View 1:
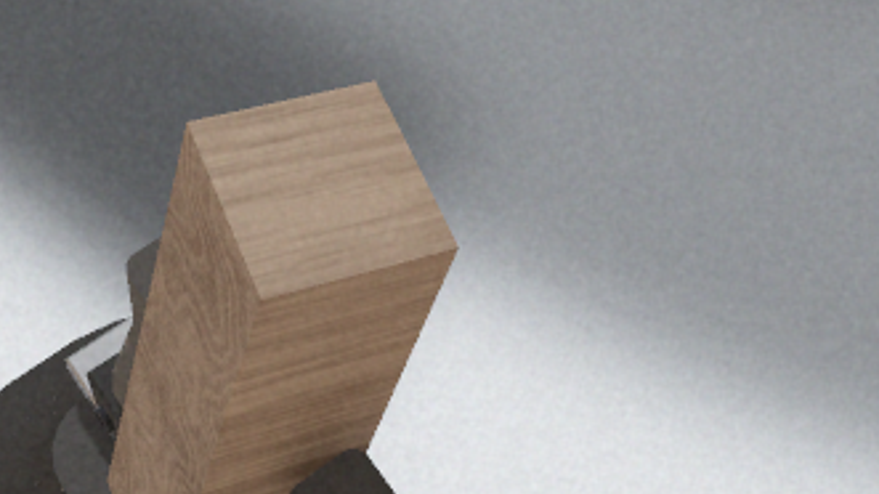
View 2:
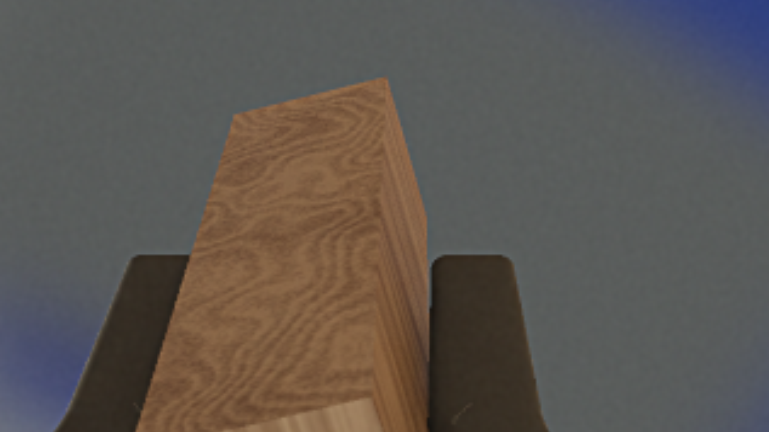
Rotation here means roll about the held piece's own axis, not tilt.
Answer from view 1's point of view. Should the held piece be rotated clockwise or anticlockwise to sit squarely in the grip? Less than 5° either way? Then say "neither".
anticlockwise
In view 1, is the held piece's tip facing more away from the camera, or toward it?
toward
